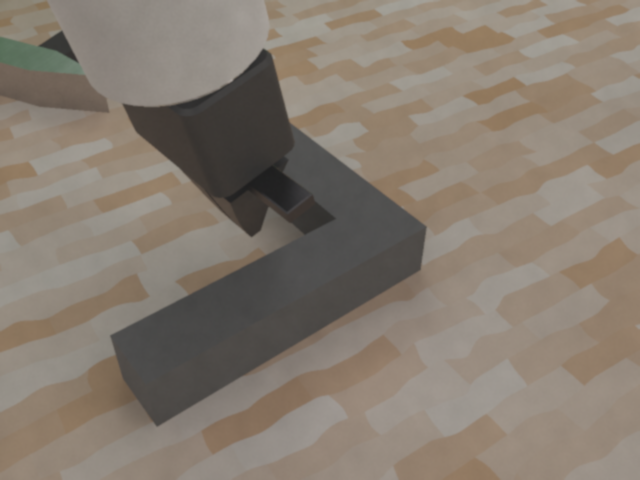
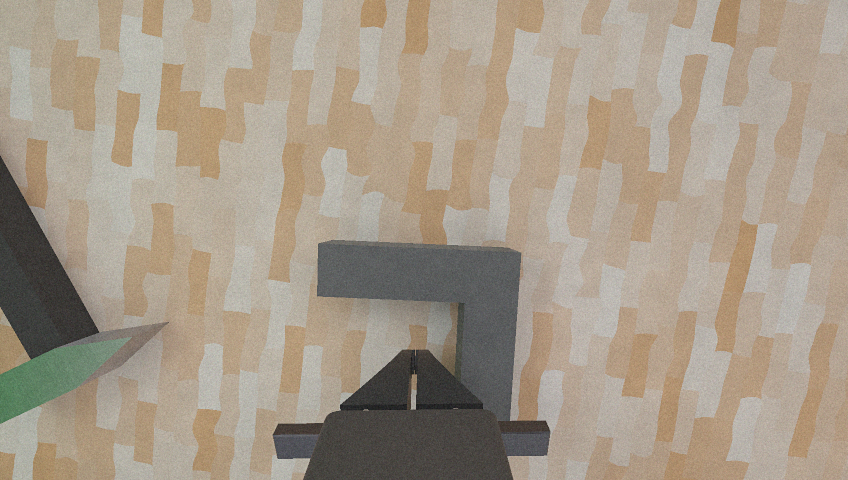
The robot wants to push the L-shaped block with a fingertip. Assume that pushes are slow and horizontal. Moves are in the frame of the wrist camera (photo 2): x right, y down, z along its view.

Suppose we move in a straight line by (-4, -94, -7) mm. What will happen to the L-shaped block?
It slides, and turns clockwise by about 15° (seen from above).
